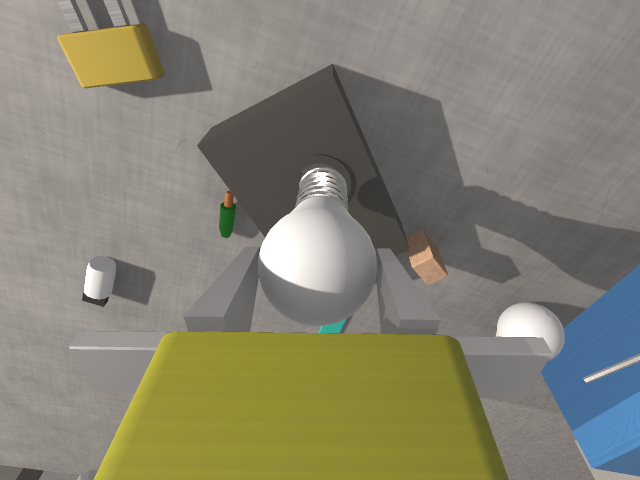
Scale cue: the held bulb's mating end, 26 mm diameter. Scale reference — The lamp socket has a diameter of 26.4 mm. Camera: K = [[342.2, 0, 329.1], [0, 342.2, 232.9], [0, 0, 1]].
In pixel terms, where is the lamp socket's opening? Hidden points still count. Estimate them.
x=319, y=184
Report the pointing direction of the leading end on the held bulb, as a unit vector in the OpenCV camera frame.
[0.03, -0.68, 0.74]
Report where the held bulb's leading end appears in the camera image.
x=323, y=186
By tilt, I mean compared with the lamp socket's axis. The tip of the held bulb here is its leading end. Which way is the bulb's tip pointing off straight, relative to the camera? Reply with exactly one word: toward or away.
toward
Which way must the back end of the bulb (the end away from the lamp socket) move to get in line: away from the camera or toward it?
Toward it
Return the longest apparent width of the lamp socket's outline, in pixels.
46 px
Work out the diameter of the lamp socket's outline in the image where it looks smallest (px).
41 px
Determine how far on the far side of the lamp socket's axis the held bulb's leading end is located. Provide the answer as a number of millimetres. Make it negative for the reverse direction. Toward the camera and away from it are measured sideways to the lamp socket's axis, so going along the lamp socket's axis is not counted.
-6.0
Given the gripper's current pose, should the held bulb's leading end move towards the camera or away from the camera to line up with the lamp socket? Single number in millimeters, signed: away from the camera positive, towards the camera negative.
+6.0
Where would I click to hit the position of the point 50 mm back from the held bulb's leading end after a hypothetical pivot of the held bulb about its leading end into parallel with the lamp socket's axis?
x=320, y=245
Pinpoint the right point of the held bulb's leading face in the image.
x=345, y=188
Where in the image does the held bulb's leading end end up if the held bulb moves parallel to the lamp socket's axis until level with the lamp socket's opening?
x=323, y=175
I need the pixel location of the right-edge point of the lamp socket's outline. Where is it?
x=342, y=186
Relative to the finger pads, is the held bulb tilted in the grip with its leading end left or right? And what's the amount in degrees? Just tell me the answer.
Right, 1°
